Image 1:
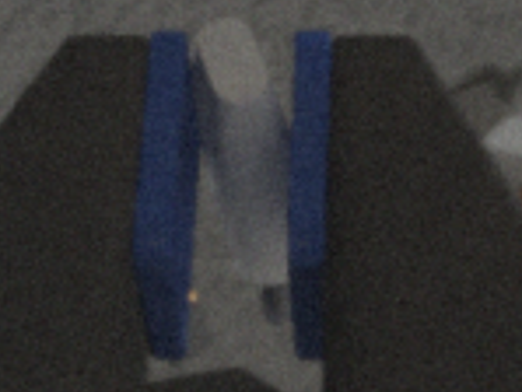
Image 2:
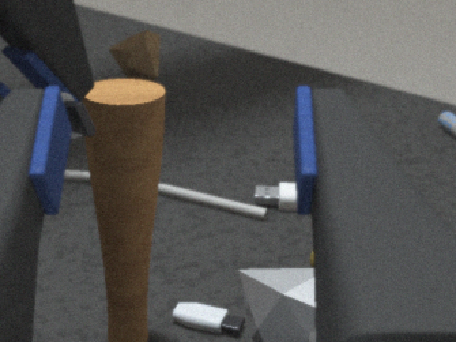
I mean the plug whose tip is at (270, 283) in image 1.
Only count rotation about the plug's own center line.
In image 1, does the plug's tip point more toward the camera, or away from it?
Away

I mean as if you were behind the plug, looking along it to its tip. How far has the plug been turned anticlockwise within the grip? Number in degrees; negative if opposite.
19

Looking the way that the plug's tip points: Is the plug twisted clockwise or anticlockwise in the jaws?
Anticlockwise

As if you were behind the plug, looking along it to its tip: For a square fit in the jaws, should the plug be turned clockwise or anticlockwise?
Clockwise

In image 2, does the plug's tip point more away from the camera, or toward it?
Toward

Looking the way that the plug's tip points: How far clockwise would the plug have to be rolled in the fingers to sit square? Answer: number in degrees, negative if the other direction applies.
19
